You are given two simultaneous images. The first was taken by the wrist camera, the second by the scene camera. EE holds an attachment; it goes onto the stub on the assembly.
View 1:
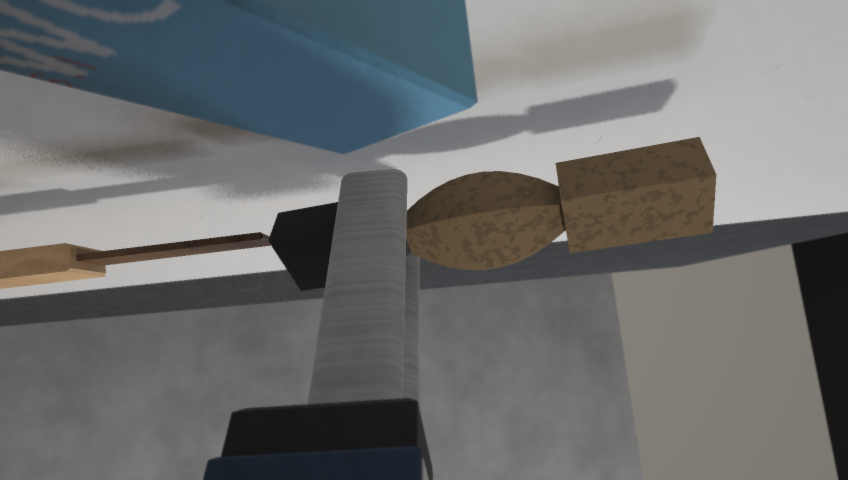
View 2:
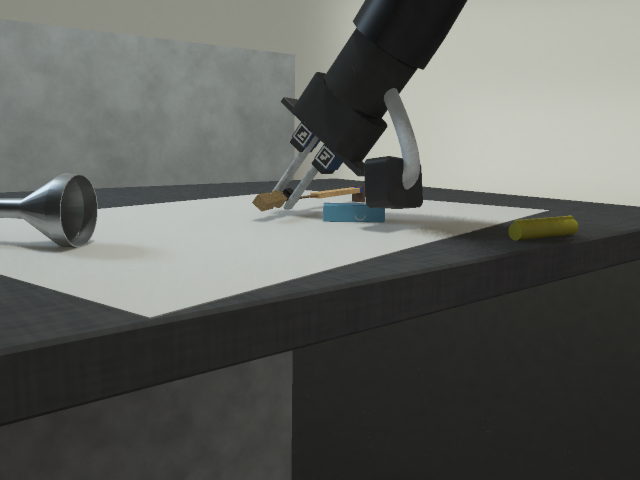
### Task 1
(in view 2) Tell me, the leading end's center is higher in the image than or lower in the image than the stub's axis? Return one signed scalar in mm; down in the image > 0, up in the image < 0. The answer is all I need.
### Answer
-3
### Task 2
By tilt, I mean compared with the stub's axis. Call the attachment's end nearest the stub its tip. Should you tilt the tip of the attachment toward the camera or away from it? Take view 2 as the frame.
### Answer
toward
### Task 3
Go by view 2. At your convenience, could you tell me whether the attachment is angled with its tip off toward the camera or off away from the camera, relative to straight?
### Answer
Away
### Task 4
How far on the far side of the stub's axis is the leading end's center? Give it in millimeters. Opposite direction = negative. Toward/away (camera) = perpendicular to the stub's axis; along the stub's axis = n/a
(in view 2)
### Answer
-1
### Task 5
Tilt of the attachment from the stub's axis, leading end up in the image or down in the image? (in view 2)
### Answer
up
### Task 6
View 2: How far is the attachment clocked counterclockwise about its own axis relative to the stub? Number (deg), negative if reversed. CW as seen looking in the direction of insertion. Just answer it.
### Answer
-37.6
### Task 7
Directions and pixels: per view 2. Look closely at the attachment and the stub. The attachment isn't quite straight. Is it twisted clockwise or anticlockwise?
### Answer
clockwise
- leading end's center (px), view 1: x=289, y=252
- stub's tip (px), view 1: x=269, y=238
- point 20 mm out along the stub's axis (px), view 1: x=370, y=226
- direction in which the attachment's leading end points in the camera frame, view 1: [-0.96, 0.15, 0.25]
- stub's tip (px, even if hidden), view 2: x=295, y=198
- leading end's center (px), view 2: x=293, y=195
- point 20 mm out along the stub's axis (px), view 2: x=283, y=199
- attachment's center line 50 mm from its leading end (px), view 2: x=271, y=200
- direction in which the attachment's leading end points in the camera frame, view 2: [0.36, -0.16, 0.92]
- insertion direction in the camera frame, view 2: [0.53, -0.13, 0.84]
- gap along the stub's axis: 4 mm
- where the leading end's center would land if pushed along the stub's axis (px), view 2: x=295, y=194
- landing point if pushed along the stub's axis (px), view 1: x=269, y=255
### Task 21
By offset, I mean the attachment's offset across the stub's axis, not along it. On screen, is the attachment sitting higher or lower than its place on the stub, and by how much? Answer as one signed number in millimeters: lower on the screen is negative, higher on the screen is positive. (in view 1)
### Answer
-3 mm
